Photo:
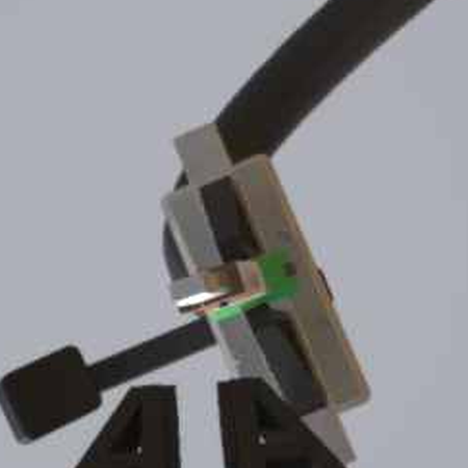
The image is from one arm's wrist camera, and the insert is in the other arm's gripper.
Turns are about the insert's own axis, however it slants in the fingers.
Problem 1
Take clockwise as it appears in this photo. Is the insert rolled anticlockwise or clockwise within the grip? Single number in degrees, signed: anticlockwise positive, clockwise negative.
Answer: -4
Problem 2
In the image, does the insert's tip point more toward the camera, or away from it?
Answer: Toward
